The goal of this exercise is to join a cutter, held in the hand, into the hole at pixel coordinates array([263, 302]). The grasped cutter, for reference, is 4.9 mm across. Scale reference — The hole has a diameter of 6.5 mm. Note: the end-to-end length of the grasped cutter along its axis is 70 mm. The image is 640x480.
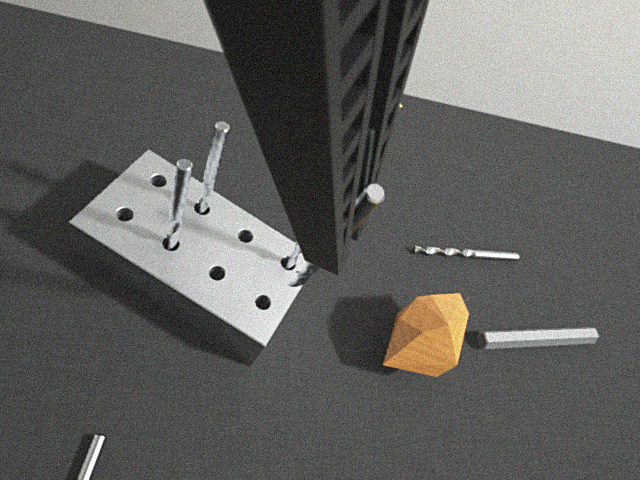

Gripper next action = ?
Swing the cutter's back end 9° up in the image, pivoting on its lower end. Move the cutter 2.8 mm left and 8.4 mm up in the image. Then guide it straight in.
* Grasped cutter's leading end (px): (294, 283)
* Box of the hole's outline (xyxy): [255, 294, 270, 309]
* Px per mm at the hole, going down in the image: 2.3
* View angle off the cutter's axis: 22°
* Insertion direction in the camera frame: [-0.33, 0.49, 0.81]
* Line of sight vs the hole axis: 26°
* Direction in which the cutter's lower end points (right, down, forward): [-0.30, 0.36, 0.88]
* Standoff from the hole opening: 37.0 mm
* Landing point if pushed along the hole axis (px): (268, 322)
